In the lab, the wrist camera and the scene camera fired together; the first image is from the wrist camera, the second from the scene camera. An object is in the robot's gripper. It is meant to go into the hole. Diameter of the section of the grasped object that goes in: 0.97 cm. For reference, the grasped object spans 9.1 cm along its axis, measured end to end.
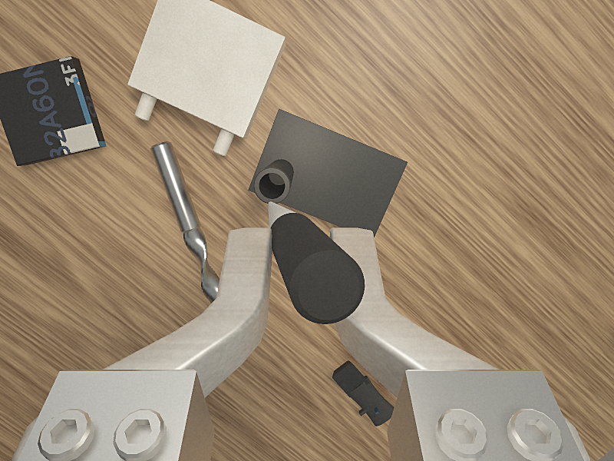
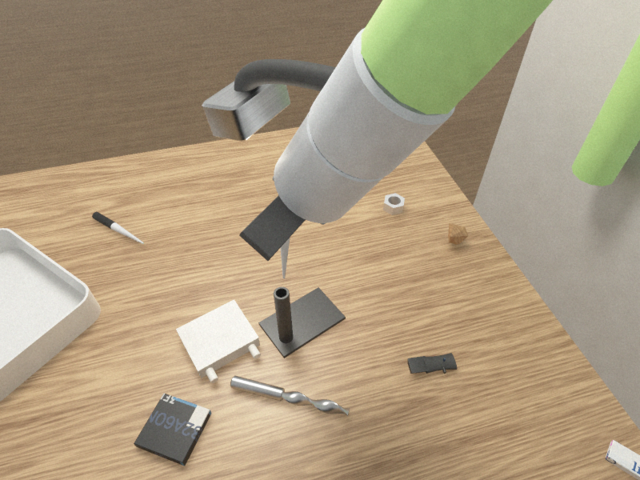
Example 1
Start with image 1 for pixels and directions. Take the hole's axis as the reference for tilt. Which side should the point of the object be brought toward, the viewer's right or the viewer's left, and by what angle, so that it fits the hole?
The viewer's right, 9°
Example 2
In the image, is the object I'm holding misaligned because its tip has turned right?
No
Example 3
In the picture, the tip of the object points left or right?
left
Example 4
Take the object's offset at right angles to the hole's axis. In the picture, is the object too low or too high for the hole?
It's too low in the picture.
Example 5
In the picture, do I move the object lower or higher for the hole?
Move it higher in the picture.
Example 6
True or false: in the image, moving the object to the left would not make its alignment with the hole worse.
True
